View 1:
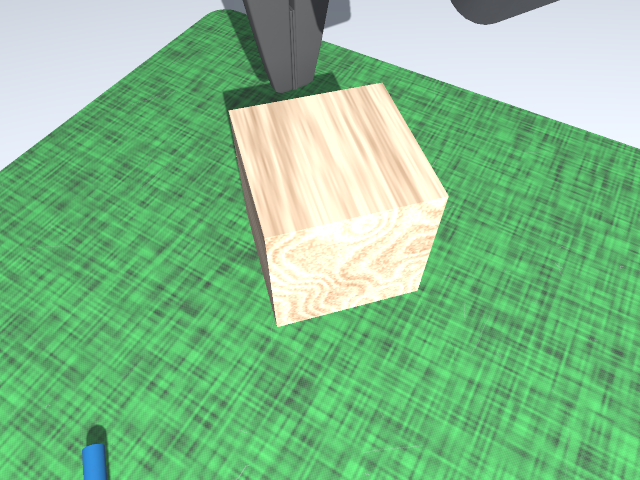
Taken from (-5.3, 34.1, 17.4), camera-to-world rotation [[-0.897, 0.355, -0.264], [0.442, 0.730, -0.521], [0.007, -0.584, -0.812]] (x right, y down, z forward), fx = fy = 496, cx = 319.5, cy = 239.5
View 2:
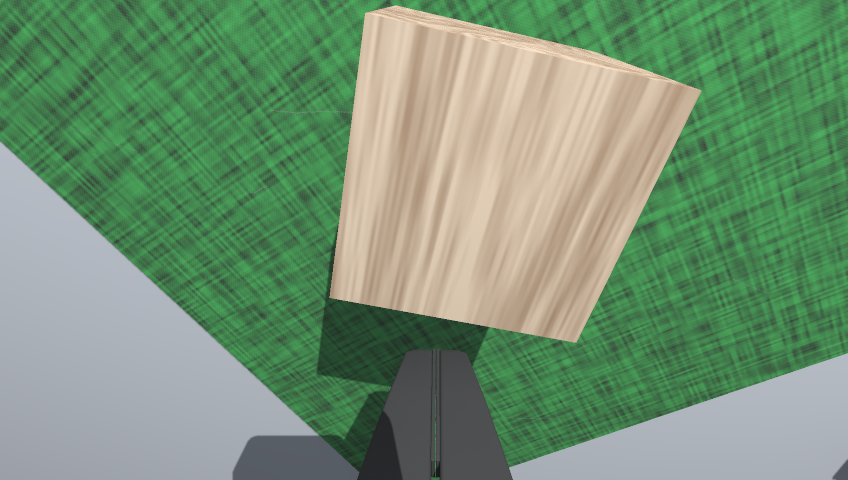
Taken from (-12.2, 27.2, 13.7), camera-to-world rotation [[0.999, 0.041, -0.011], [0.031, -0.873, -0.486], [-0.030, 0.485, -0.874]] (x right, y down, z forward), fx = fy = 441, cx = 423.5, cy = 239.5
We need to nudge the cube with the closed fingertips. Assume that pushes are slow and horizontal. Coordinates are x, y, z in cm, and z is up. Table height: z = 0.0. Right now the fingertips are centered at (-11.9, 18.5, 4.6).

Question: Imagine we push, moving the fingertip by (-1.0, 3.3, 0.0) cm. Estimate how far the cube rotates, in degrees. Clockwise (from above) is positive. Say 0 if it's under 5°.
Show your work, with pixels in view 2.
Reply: The push goes from (436, 356) to (401, 252).
In view 2, it goes mostly up.
The center of mass is at (478, 160). Projected to the push's height, it's at (484, 185).
The push's line passes left of the center of mass.
Pushing up, left of the center of mass, turns it clockwise.
Answer: 11
